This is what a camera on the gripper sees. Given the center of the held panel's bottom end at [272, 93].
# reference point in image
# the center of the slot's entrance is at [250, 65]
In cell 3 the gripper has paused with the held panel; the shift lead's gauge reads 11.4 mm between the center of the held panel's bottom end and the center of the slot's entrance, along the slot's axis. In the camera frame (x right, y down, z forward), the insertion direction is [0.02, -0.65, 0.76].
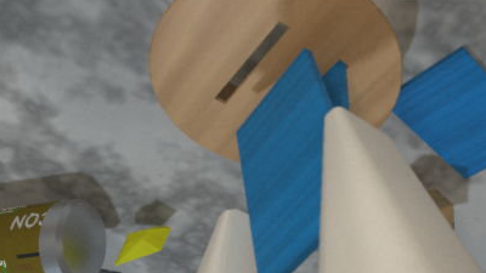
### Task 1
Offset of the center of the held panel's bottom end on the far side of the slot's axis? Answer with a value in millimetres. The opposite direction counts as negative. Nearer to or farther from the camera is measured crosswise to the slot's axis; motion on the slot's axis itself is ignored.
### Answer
0.6
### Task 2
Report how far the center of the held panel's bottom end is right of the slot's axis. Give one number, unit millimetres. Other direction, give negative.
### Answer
7.4
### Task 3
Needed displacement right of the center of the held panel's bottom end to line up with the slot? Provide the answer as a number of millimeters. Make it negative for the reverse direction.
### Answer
-7.4
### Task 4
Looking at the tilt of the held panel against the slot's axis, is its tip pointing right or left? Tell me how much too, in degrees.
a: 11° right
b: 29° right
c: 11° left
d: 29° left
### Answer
c
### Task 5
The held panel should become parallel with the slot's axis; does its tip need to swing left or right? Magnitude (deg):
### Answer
Right, 11°
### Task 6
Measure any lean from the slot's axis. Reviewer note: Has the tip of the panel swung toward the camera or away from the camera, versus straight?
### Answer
The tip has swung 4° away from the camera.
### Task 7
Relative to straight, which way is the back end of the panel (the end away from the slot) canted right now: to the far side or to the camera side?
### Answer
Camera side
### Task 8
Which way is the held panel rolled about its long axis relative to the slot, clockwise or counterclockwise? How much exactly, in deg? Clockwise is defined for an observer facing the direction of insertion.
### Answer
Clockwise, 1°
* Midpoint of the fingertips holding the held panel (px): [299, 179]
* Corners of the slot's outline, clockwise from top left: [279, 21], [290, 28], [225, 104], [214, 98]
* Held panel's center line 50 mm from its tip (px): [305, 224]
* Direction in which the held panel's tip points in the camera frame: [-0.18, -0.61, 0.77]
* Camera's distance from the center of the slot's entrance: 17.0 cm
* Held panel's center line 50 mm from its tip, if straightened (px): [259, 233]
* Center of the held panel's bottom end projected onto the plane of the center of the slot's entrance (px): [274, 69]
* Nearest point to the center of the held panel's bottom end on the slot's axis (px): [247, 88]
